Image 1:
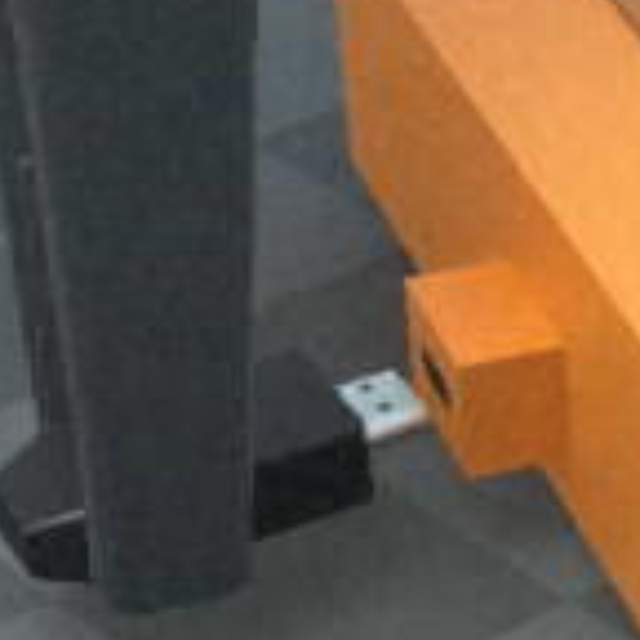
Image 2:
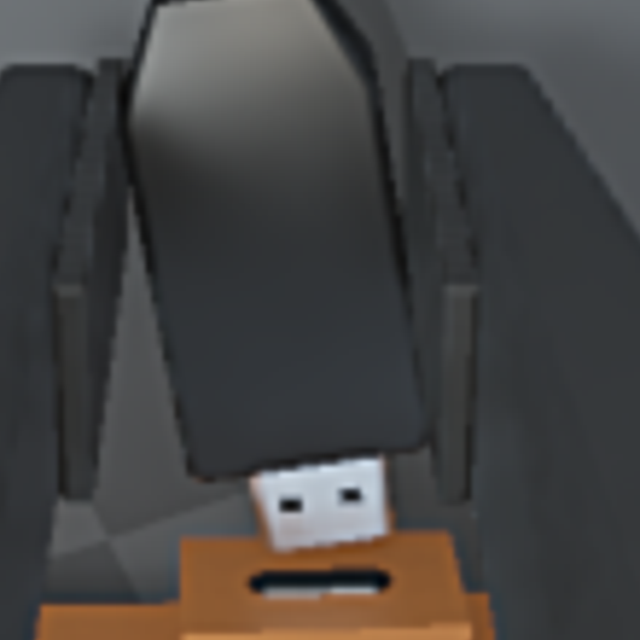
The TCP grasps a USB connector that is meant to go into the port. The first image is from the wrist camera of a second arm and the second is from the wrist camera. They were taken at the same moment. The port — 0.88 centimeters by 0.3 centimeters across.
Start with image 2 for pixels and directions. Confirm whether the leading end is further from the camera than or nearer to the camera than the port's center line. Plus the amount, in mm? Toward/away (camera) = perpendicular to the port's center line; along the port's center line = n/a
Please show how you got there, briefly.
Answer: Image 2: leading end at (328, 536), port at (320, 581)
Image 1: leading end at (411, 398), port at (435, 377)
Let g be the gap along the axis, d the offset away from image 2's camera, and s the offset to the right in image 2
s ≈ 0.5 mm
In image 2 it looks 2.8 mm out along the axis: 0.84 g + 0.54 d = 2.8
In image 1 it looks 1.3 mm across the axis (down is positive): 0.82 d - 0.57 s = 1.3
Solving: g = 2.1 mm, d = 1.9 mm
Answer: Further, 1.9 mm
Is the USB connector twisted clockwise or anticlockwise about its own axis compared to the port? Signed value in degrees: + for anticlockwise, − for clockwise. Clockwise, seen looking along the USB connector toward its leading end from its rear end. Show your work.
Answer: Across its leading end, its midline runs from (262, 546) to (395, 526)
Matched to the port, that would run from (262, 547) to (395, 525)
So it's rolled about 2° clockwise
Answer: -2
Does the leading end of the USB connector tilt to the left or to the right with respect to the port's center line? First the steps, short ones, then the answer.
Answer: Leading end at (328, 536)
30 mm back along its center line: (247, 80)
If it were straight, that would be at (333, 78)
The difference has a component of 86.1 px to the left
At about 17.79 px/mm, that's 86.1 / 17.79 = 4.8 mm
Its rear end leans asin(4.8 / 30) = 9° that way, so its leading end points to the right
Answer: Right
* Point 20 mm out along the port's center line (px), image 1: (204, 424)
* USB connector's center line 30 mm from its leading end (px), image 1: (78, 507)
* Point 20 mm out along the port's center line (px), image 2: (323, 287)
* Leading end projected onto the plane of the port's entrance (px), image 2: (328, 565)
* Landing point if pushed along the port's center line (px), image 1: (435, 393)
